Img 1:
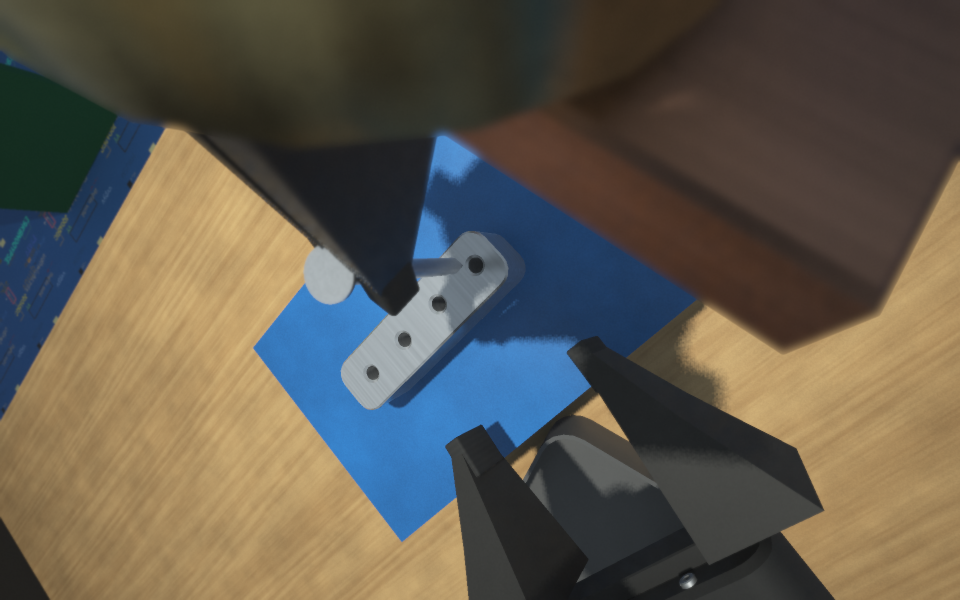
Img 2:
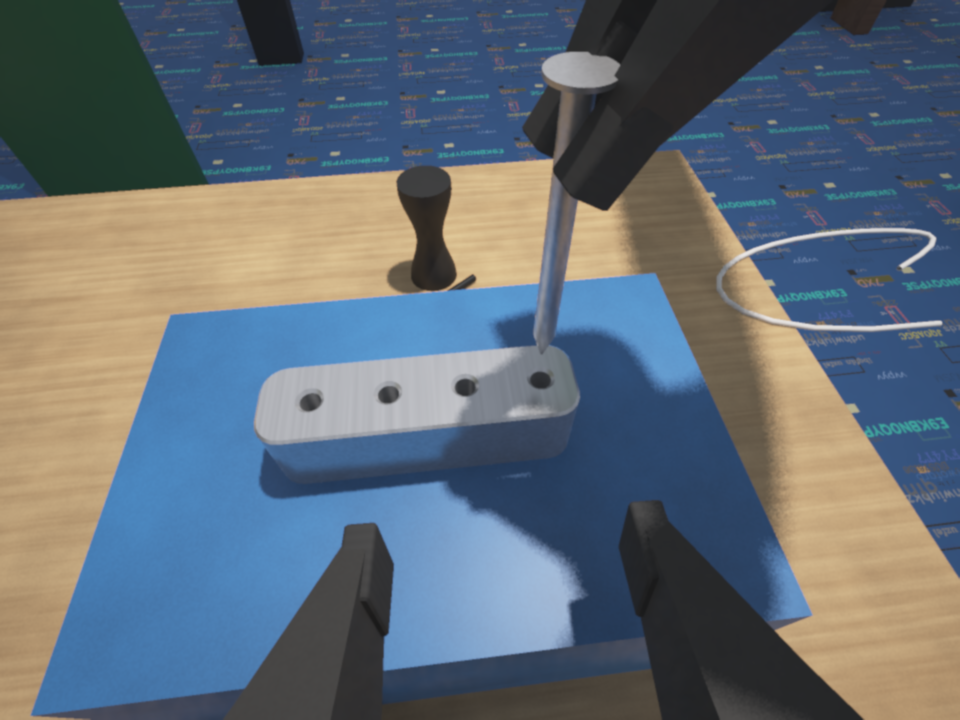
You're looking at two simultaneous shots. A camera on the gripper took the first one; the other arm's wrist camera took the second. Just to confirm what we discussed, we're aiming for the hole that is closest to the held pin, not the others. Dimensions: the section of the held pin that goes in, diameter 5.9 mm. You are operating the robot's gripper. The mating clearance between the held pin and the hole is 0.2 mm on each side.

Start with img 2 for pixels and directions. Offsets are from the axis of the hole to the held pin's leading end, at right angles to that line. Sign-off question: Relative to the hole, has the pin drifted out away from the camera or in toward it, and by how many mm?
Out away from the camera, 1 mm
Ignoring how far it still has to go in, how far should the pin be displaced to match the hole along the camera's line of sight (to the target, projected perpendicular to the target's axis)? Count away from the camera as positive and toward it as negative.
-1 mm
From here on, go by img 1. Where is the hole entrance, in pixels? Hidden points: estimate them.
(474, 265)
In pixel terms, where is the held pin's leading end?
(461, 265)
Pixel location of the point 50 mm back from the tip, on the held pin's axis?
(390, 270)
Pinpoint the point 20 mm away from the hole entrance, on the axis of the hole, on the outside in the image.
(454, 266)
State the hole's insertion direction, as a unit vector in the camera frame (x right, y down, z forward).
[0.34, -0.10, 0.93]
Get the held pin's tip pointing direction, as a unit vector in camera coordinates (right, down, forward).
[0.34, -0.10, 0.93]
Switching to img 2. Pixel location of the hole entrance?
(540, 377)
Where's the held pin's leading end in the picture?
(541, 353)
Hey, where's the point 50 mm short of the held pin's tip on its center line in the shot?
(563, 202)
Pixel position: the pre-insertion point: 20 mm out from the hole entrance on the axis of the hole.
(547, 334)
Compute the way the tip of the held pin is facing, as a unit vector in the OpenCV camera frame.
[0.01, 0.60, 0.80]
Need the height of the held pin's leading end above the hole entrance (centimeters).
1.1 cm
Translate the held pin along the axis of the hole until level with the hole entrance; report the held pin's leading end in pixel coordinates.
(538, 375)
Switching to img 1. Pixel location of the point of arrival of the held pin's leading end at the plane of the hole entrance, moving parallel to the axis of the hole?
(472, 264)
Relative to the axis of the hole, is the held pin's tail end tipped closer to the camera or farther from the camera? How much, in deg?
0 deg
